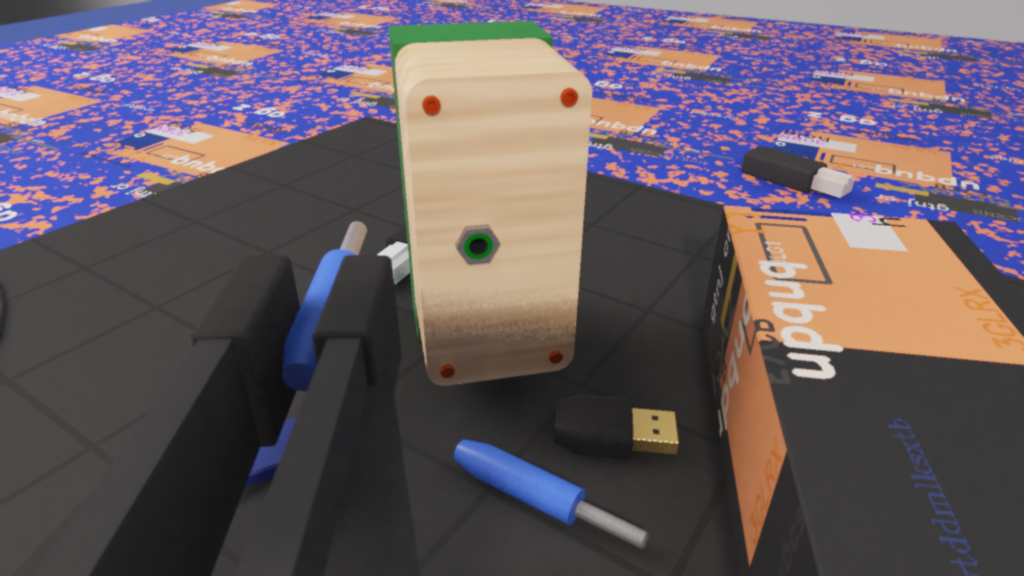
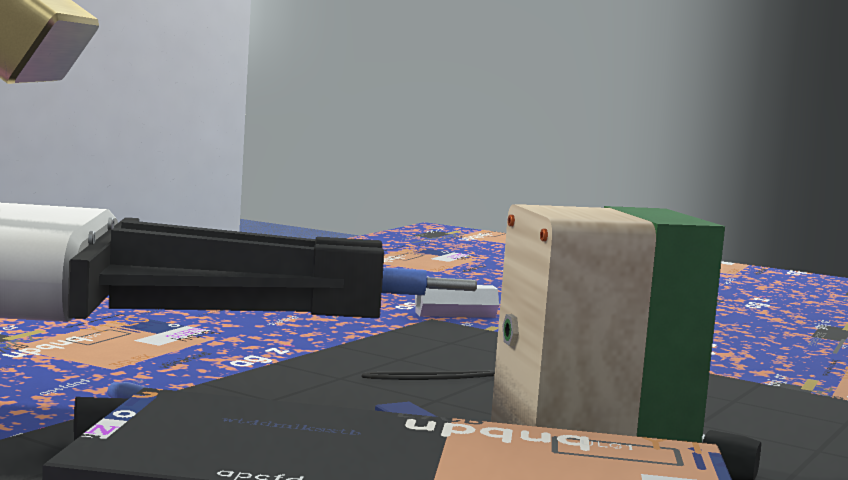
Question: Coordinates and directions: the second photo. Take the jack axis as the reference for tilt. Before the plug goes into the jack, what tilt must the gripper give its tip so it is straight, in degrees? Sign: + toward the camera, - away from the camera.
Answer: -11°
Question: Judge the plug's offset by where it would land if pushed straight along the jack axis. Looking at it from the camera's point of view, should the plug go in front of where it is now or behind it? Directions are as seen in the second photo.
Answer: front
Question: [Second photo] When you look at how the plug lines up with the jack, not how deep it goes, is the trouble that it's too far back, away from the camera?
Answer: Yes
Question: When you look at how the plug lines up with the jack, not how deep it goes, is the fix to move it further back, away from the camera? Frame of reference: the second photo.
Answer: No
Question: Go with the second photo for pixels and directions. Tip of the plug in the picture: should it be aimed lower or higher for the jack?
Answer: higher
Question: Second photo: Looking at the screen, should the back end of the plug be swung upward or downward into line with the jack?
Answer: downward
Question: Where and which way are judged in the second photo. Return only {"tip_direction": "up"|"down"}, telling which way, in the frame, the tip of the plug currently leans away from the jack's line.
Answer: {"tip_direction": "down"}
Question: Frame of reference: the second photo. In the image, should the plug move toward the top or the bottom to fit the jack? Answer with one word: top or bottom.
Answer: bottom
